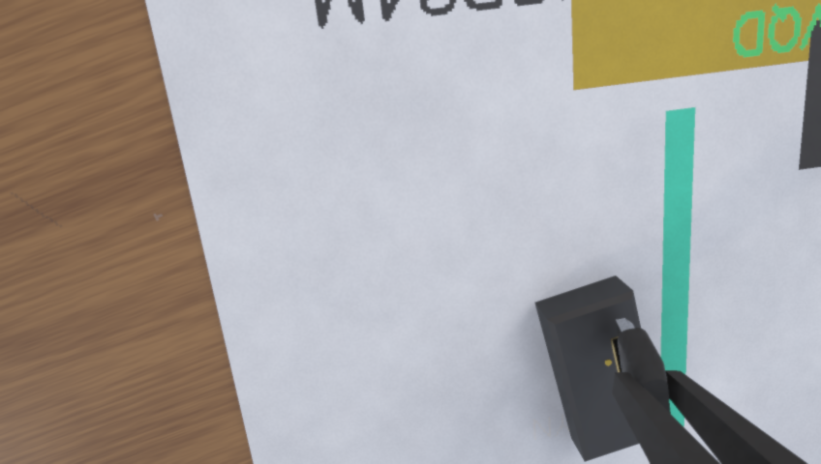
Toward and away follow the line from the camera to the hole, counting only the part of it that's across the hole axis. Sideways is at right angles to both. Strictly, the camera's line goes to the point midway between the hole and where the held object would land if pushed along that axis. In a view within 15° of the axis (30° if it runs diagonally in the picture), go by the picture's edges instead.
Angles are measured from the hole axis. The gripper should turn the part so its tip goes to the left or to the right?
So the tip goes to the left.
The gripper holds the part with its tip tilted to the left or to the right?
The tip is tilted to the right.
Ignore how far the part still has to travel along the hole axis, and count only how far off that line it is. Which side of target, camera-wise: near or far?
Near.
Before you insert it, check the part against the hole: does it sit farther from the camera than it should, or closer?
Closer
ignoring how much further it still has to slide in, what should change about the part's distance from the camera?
make it farther
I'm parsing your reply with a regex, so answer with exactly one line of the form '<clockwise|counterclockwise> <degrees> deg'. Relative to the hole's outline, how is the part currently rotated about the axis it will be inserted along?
clockwise 4 deg
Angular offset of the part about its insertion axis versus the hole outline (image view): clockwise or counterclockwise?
clockwise
